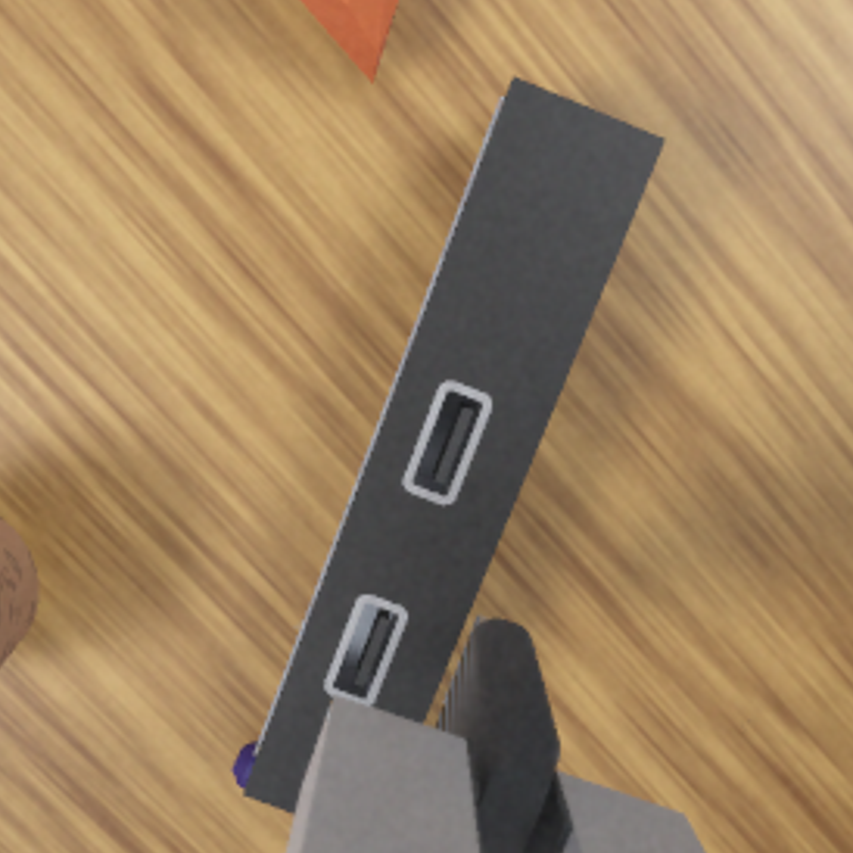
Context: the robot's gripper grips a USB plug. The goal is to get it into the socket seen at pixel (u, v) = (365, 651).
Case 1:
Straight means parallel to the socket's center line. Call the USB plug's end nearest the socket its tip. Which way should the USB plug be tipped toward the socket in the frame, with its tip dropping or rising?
dropping
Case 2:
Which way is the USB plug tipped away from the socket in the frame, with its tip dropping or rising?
rising
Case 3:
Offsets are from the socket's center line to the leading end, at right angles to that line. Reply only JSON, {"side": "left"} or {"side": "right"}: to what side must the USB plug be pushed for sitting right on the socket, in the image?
{"side": "left"}
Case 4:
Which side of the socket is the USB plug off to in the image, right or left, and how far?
Right, 14.0 mm
